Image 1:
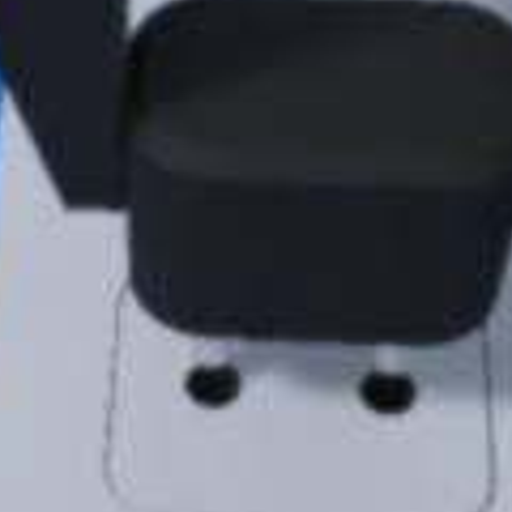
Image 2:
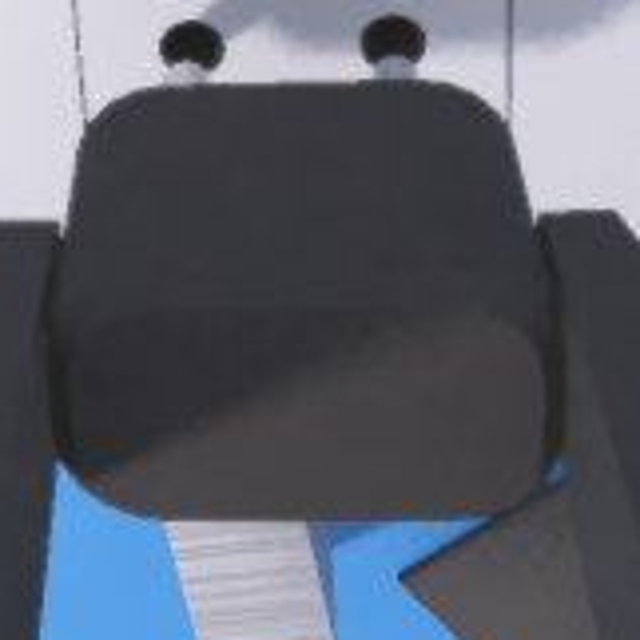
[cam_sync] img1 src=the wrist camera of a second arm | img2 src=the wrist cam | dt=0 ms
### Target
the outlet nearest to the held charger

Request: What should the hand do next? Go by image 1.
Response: It's lined up and straight, so slide it straight in.

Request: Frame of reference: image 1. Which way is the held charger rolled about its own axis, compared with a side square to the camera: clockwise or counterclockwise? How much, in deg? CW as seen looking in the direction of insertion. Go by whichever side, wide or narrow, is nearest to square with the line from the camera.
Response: counterclockwise, 5°

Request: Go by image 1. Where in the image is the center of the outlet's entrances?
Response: [300, 388]

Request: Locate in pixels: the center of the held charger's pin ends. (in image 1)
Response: [301, 355]

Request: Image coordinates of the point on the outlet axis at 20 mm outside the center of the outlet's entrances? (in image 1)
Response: [313, 277]

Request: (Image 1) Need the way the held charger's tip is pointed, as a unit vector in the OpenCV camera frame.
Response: [0.00, 0.57, 0.82]

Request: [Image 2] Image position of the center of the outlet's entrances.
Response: [291, 46]

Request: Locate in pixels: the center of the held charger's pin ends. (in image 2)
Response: [290, 76]

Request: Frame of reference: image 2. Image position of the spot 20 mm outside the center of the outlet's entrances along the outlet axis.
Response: [297, 170]

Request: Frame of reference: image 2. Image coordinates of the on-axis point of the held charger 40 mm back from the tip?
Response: [303, 383]

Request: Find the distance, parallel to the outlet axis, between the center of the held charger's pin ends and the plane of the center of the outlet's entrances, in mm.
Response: 6 mm

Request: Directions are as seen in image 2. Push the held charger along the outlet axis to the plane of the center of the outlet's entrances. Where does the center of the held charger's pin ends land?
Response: [288, 43]

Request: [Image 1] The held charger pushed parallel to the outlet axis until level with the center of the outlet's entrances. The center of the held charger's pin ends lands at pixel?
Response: [297, 385]
